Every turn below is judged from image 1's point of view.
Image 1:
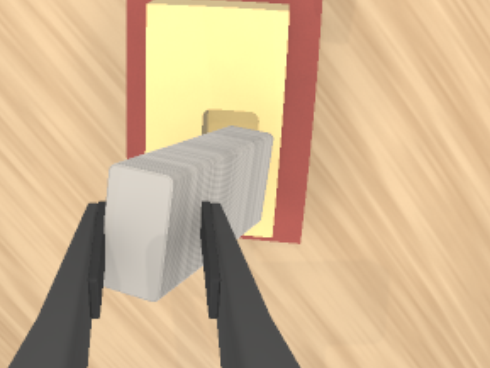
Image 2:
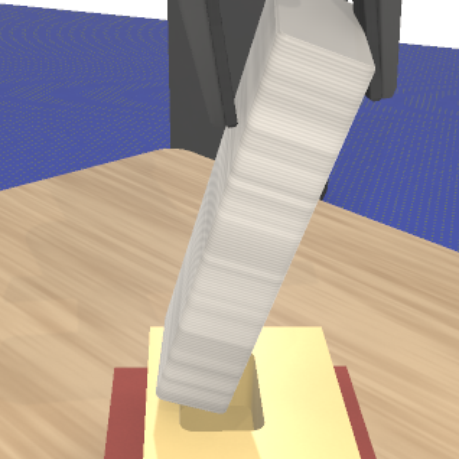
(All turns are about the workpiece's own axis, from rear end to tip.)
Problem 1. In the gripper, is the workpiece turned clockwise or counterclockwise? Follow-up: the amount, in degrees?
Clockwise, 7°
